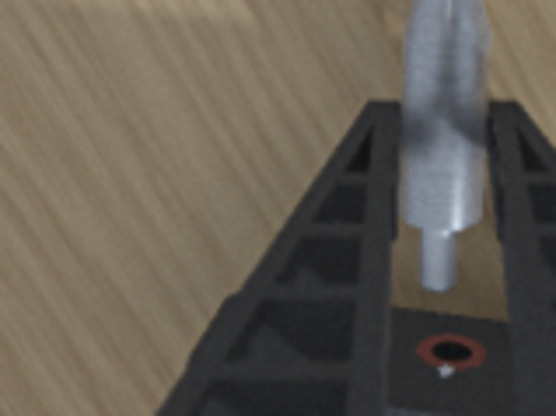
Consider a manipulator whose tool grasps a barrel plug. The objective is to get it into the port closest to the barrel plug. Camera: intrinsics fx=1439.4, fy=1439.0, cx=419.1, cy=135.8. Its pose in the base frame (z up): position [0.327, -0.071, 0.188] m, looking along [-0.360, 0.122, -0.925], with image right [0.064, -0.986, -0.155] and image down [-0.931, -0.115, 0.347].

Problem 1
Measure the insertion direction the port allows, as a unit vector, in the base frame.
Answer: [-1.00, 0.00, 0.00]
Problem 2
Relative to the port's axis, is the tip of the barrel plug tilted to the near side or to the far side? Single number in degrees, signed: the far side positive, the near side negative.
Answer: +0.9
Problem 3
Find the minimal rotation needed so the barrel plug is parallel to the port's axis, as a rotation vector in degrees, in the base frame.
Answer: [0, 1, -2]
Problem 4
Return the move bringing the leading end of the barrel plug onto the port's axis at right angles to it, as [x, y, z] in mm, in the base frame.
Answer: [0.0, -2.7, 0.1]
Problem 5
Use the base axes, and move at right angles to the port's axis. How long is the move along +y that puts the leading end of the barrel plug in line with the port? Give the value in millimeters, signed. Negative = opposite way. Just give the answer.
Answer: -2.7
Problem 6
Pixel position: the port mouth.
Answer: [451, 351]
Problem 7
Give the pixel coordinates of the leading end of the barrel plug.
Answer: [437, 285]
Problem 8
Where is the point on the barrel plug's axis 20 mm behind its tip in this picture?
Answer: [442, 149]
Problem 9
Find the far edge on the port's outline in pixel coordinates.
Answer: [452, 341]
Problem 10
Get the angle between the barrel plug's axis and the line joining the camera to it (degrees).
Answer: 62.2
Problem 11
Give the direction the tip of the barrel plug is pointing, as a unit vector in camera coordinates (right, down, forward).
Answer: [-0.03, 0.93, 0.37]
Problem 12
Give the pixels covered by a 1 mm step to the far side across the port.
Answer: 3.6
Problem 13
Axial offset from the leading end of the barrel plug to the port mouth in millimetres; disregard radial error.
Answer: 9.9 mm
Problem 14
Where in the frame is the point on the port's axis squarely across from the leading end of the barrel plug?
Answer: [457, 288]
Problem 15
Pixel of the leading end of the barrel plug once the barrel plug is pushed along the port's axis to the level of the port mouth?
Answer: [432, 349]
